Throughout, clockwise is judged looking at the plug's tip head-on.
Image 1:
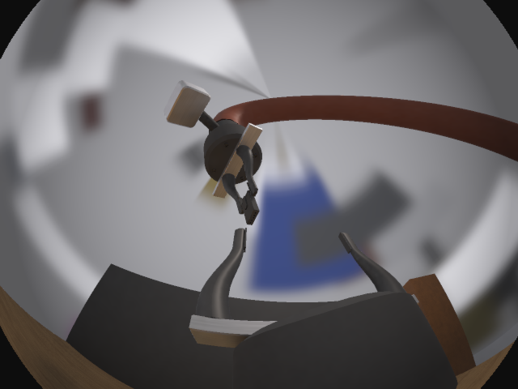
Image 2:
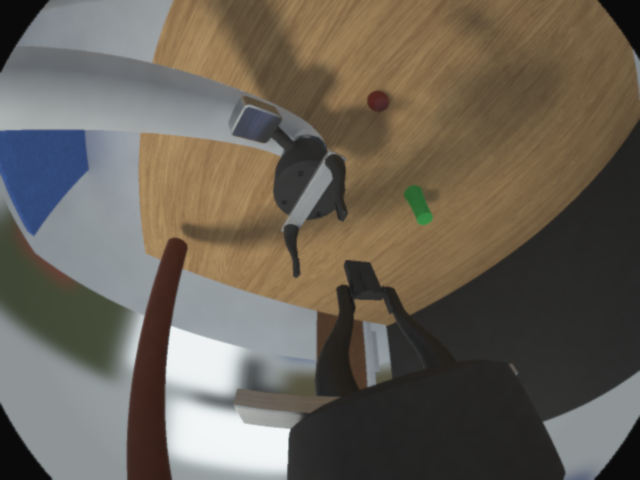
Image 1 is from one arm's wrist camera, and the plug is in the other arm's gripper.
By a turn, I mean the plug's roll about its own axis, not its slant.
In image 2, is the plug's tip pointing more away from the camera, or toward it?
away
